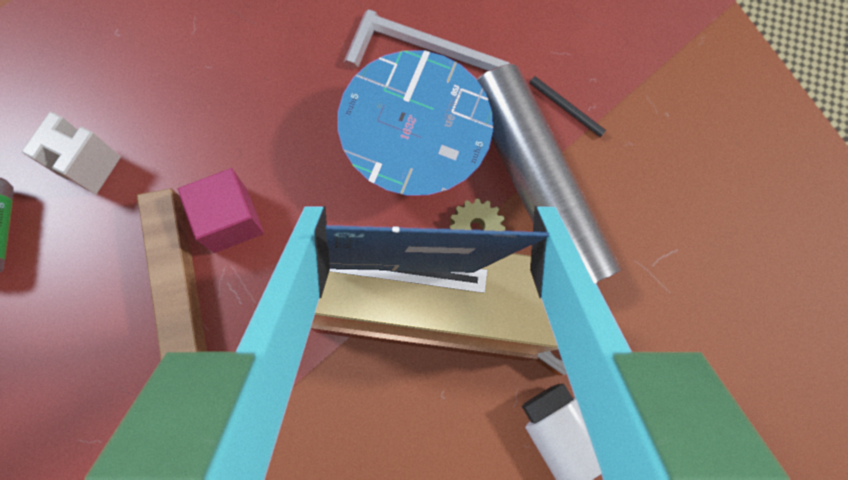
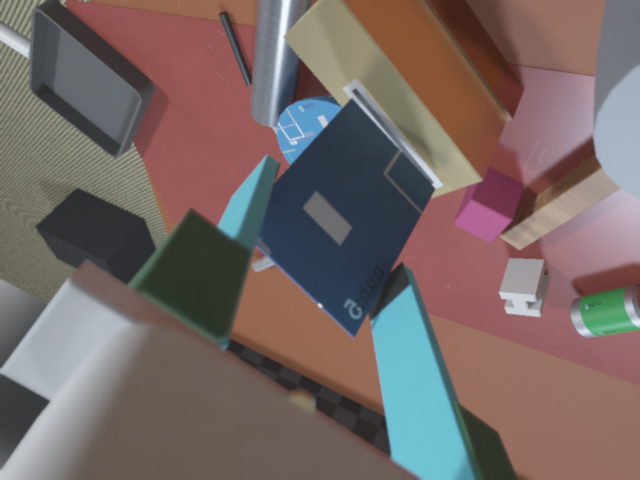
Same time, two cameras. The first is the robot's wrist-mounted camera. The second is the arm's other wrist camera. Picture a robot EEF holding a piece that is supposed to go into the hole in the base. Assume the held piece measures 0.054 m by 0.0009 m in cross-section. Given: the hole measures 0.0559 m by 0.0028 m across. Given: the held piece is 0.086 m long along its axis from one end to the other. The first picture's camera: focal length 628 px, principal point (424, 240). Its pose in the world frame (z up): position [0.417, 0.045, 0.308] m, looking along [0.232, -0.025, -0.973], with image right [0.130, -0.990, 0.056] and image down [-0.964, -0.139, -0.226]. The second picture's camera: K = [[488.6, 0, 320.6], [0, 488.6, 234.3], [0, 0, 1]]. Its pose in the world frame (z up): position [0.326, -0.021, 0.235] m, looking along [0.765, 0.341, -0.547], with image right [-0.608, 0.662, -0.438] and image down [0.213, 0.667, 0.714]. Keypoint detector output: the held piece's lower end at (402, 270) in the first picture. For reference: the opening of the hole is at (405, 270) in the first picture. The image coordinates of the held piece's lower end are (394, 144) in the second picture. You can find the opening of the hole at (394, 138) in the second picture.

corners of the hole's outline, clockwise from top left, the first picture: (332, 256), (478, 276), (477, 283), (330, 263)
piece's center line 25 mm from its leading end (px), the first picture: (410, 261)
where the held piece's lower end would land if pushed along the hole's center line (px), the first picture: (402, 271)
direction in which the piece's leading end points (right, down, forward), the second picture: [0.46, -0.64, 0.62]
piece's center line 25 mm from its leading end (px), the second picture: (371, 177)
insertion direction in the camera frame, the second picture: [0.44, -0.71, 0.55]

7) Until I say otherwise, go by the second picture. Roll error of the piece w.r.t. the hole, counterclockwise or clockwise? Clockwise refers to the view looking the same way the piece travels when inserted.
counterclockwise

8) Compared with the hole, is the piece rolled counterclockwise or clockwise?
counterclockwise

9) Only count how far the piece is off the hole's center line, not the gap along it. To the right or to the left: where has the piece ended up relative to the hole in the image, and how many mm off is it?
To the right, 1.1 mm

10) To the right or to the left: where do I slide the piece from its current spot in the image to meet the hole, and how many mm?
To the left, 1.1 mm

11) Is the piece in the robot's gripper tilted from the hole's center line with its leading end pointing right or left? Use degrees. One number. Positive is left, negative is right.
-3.2

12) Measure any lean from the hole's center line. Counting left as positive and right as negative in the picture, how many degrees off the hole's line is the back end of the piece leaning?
3.2°
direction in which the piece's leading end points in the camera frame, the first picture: [-0.14, 0.16, 0.98]
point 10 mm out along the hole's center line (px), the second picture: (386, 153)
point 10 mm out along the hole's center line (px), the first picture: (405, 265)
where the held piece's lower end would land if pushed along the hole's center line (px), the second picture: (397, 139)

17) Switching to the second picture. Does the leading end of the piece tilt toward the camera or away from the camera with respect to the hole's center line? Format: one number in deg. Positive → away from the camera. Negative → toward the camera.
5.3
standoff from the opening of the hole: 3.4 mm
